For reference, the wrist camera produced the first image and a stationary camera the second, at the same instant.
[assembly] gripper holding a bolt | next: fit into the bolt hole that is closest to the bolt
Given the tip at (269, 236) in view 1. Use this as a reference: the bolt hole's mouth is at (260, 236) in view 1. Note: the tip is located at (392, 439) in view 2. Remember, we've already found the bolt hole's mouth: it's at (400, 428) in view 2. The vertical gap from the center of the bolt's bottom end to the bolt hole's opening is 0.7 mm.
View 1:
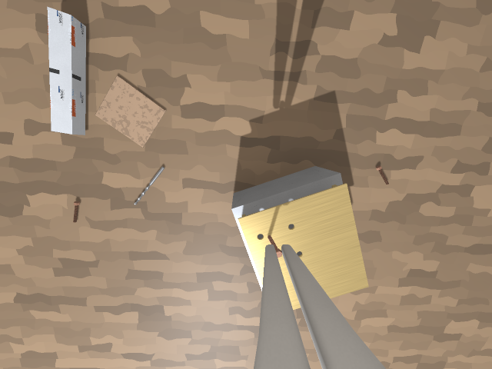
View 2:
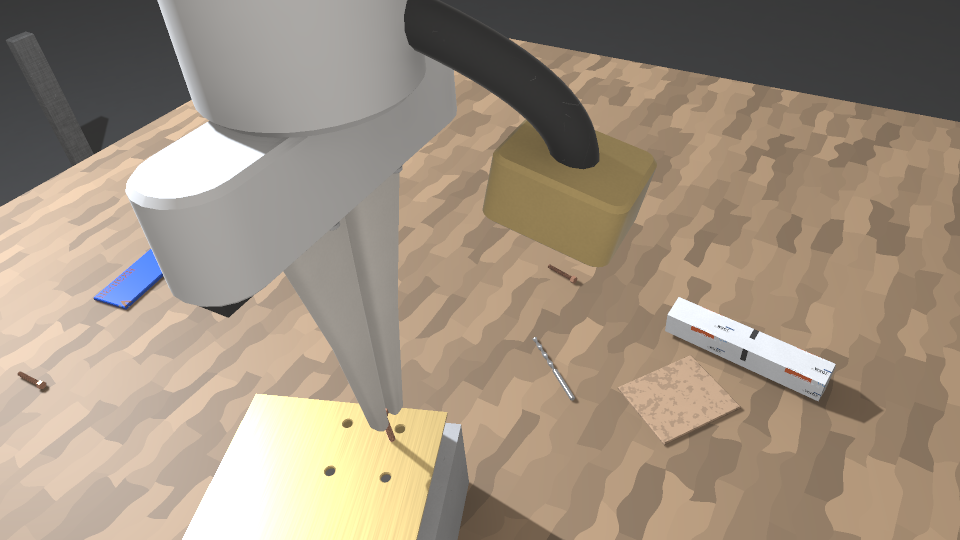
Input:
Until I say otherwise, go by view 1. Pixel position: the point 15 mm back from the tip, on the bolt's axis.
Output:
(274, 247)
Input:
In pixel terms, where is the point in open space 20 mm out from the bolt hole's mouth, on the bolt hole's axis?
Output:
(263, 251)
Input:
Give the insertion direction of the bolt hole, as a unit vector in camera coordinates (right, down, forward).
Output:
[-0.04, -0.21, 0.98]
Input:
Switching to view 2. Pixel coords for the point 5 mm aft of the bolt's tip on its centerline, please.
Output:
(390, 433)
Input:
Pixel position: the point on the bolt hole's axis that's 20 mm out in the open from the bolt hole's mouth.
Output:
(393, 401)
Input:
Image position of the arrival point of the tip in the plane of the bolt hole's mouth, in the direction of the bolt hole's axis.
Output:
(392, 440)
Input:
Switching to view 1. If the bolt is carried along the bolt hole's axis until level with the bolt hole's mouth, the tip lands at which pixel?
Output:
(269, 236)
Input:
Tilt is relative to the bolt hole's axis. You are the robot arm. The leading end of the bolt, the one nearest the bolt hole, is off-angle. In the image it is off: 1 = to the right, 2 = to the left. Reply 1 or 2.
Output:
2
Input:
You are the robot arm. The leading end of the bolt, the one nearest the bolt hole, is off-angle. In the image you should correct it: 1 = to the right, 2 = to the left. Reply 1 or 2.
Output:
1
